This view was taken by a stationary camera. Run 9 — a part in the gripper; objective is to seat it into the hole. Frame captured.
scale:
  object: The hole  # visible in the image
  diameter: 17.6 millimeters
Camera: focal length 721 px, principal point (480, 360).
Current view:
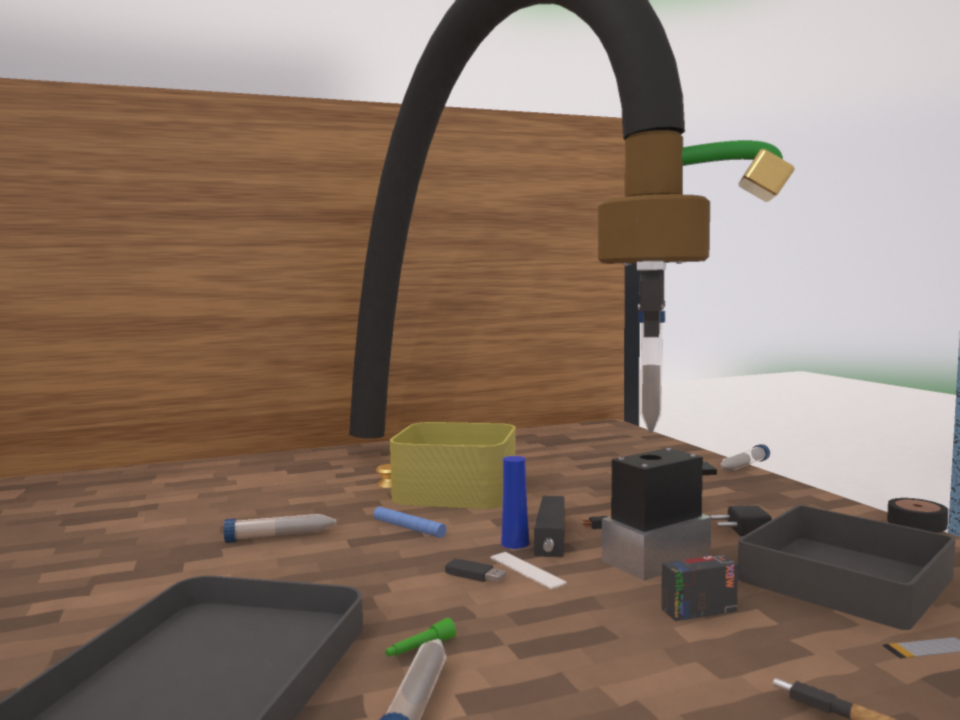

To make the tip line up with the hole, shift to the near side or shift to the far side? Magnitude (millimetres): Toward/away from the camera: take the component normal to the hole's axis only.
Hard to tell from this view: somewhere between 11.0 mm to the near side and 2.0 mm to the far side. A closer look or another angle would help.
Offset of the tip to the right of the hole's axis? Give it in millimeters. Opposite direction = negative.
0.0
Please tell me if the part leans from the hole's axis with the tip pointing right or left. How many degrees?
0 degrees
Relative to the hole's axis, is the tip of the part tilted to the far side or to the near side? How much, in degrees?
0 degrees
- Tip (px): (650, 432)
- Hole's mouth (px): (650, 457)
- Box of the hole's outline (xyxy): [639, 454, 661, 460]
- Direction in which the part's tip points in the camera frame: [0.02, 0.99, 0.12]
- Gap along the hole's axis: 20.6 mm
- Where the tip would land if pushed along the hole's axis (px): (650, 457)
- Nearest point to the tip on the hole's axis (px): (650, 432)
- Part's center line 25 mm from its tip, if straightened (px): (651, 401)
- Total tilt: 0 degrees
